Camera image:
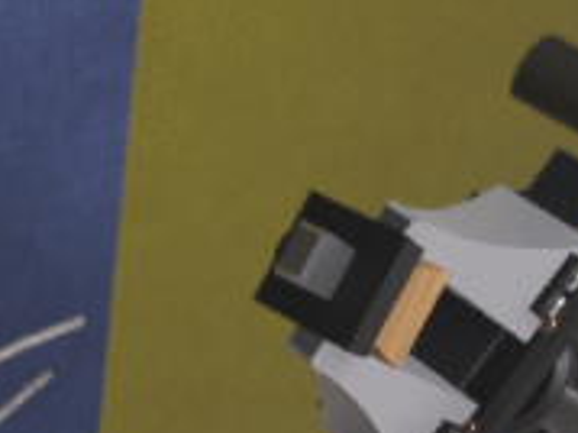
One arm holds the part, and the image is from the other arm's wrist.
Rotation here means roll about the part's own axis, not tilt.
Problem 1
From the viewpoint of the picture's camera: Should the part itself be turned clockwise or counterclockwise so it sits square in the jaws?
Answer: clockwise

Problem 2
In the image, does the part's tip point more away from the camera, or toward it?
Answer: toward
